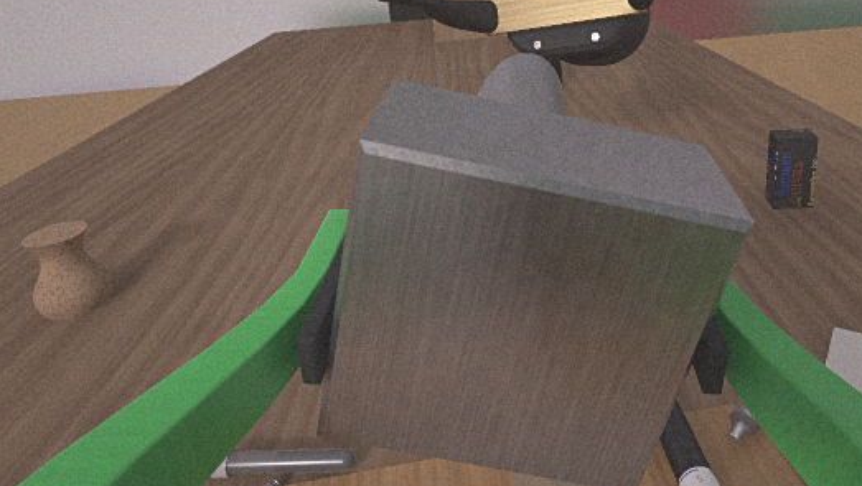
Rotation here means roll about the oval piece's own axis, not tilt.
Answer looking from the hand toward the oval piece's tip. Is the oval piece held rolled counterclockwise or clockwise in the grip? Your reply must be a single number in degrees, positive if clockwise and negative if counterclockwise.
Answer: 12
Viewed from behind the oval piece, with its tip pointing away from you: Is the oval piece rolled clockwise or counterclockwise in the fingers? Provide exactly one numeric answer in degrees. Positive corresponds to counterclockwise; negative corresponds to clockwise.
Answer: -12
